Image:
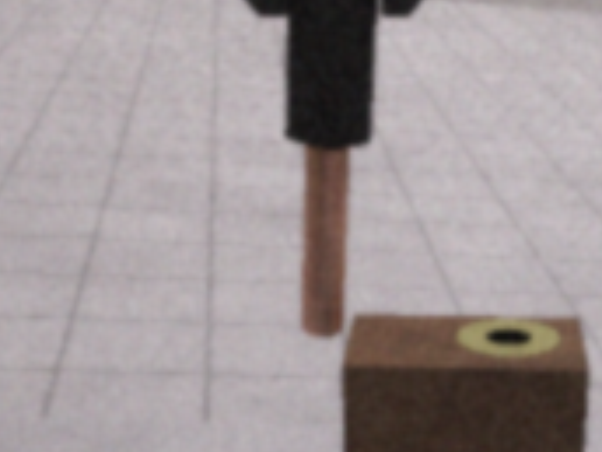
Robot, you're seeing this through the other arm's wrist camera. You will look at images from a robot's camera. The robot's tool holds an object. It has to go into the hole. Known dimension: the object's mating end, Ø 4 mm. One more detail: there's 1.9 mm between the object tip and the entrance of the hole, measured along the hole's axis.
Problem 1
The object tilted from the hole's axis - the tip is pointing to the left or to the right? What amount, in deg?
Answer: 4° left
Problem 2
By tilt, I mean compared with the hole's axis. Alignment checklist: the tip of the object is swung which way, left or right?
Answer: left
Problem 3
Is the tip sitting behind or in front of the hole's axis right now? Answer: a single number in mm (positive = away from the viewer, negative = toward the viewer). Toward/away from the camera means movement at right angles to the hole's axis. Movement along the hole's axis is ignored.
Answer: -4.2
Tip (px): [321, 333]
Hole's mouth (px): [508, 337]
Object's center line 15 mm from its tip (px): [327, 172]
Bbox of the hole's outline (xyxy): [484, 328, 532, 345]
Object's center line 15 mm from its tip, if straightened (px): [316, 171]
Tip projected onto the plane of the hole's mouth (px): [322, 352]
